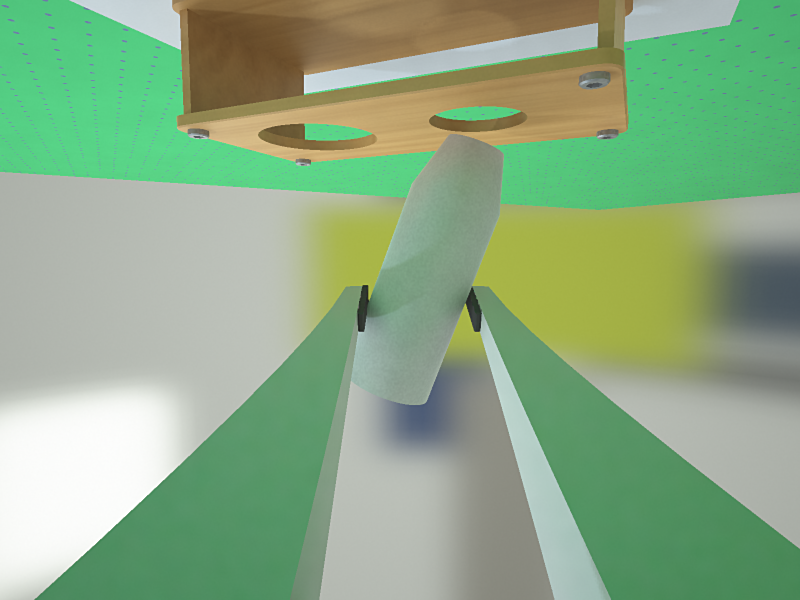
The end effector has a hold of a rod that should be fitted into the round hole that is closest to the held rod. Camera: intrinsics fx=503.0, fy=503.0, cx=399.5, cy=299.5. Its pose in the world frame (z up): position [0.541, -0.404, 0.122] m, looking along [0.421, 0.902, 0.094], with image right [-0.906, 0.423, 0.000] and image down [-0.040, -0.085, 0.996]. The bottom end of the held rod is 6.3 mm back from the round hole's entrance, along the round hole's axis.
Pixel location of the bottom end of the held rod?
(476, 145)

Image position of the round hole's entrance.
(477, 120)

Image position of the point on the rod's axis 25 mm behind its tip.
(443, 231)

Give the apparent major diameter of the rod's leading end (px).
59

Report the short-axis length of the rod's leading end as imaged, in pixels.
12

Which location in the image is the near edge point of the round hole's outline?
(477, 106)

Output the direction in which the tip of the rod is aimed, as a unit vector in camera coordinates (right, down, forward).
[0.35, -0.93, -0.13]

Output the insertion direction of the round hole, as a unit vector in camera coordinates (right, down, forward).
[0.00, -1.00, -0.09]

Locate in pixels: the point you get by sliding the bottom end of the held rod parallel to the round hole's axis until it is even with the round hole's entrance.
(476, 122)

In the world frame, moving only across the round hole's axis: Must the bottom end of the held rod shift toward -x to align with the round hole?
yes

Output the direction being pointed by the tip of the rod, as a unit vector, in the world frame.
[-0.33, 0.10, -0.94]

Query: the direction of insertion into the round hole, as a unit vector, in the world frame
[0.00, 0.00, -1.00]
